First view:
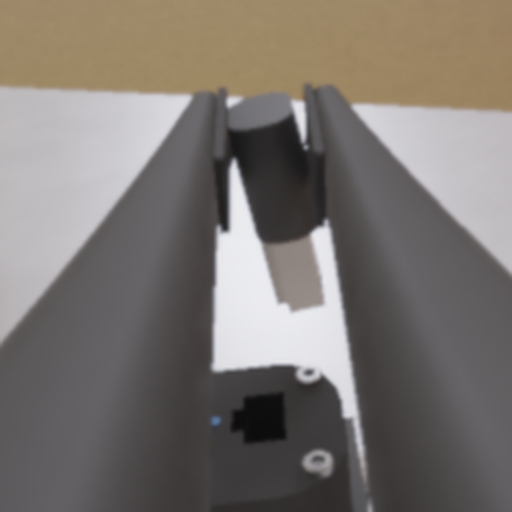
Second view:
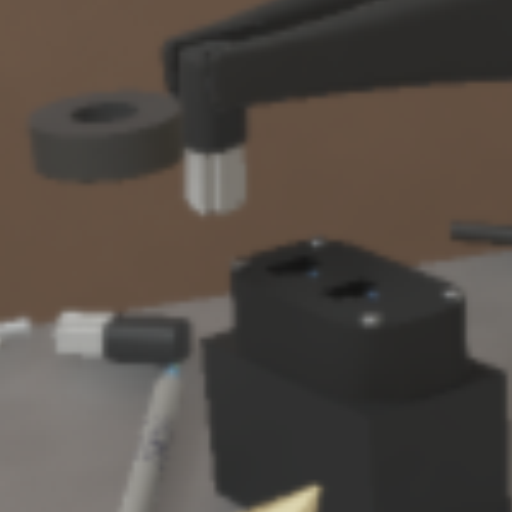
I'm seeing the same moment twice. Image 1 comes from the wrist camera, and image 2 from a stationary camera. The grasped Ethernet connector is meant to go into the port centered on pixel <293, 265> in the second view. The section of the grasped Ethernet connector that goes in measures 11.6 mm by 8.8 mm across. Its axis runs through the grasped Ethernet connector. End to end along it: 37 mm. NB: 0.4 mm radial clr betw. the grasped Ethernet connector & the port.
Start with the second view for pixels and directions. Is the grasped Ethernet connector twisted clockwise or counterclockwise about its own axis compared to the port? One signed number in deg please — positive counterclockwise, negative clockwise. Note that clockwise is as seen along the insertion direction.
0
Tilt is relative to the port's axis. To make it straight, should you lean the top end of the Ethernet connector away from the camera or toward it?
away
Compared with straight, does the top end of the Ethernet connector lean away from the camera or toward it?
toward
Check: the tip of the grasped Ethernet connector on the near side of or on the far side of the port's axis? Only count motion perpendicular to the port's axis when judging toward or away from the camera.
far side
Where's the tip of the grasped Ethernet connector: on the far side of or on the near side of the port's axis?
far side
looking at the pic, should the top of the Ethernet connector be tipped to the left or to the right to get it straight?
left
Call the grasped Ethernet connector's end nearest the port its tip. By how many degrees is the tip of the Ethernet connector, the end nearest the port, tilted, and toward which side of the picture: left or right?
3° to the left
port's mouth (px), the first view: (264, 417)
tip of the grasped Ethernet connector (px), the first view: (306, 292)
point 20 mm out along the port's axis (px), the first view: (252, 326)
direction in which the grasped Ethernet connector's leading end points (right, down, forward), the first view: [0.19, 0.87, 0.46]
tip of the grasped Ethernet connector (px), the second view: (216, 203)
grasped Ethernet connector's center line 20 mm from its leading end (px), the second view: (214, 122)
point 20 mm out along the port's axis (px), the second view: (286, 182)
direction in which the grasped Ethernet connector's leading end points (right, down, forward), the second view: [0.02, 0.79, 0.61]
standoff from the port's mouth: 16 mm
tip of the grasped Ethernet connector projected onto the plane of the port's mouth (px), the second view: (222, 270)
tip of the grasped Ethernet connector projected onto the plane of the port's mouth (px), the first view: (312, 362)
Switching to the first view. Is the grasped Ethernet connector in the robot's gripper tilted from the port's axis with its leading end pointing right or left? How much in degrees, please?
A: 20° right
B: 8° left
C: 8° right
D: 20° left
C
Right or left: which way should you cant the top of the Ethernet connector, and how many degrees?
Right, 8 degrees
